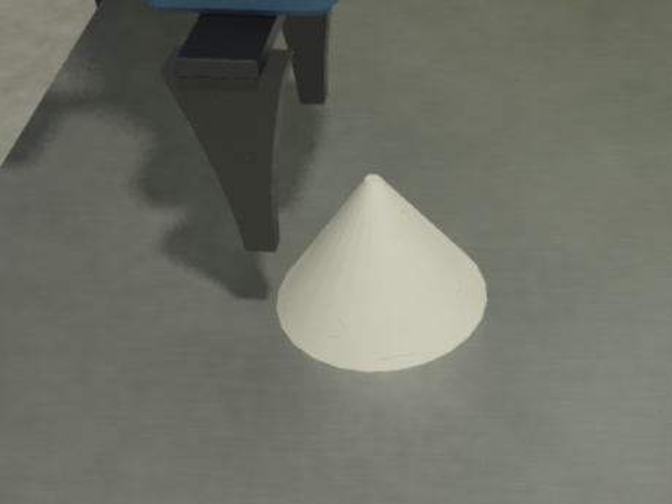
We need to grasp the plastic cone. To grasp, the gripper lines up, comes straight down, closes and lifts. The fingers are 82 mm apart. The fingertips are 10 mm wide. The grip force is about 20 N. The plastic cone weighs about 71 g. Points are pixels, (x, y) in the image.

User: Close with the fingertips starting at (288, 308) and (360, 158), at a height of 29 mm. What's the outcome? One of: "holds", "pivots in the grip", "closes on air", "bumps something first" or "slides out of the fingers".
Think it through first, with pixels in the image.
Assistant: Way in: clear.
The fingers overlap it by 7 mm from their tips.
They meet a corner or a slope.
That's too steep for friction to hold.
Answer: slides out of the fingers
